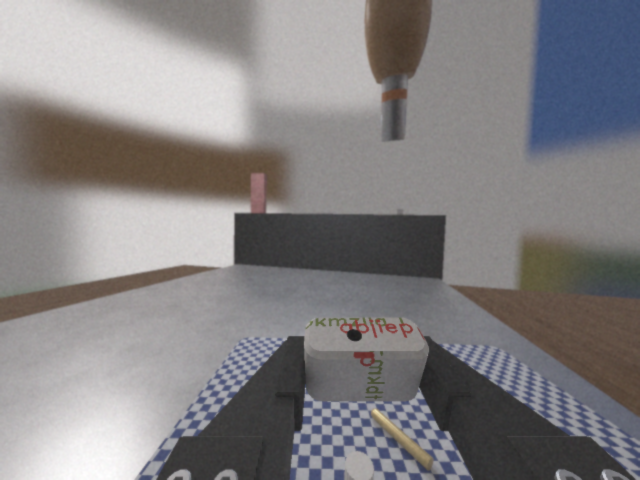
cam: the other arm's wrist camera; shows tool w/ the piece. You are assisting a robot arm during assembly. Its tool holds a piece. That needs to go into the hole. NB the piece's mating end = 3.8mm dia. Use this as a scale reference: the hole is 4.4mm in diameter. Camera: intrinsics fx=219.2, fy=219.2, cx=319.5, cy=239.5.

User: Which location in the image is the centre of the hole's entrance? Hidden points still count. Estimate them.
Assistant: (354, 335)

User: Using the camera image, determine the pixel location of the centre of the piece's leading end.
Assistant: (392, 140)

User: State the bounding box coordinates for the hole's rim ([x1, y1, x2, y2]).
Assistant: [346, 329, 361, 341]

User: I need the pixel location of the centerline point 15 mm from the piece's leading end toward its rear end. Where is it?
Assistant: (396, 24)

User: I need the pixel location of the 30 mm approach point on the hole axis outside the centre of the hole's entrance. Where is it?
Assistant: (362, 242)

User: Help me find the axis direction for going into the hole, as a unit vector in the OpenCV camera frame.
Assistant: [0.00, 0.91, 0.41]

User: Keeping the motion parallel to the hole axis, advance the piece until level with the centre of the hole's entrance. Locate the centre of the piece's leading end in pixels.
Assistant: (366, 358)

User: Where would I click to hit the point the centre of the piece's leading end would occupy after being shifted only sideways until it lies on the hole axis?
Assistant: (371, 141)

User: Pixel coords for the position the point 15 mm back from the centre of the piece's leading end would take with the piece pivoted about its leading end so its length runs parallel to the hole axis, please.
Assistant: (407, 22)

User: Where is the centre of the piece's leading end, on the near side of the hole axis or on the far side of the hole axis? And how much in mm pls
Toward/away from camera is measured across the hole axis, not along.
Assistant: Near side, 6.9 mm

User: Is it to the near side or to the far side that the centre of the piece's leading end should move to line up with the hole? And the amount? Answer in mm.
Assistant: Far side, 6.9 mm
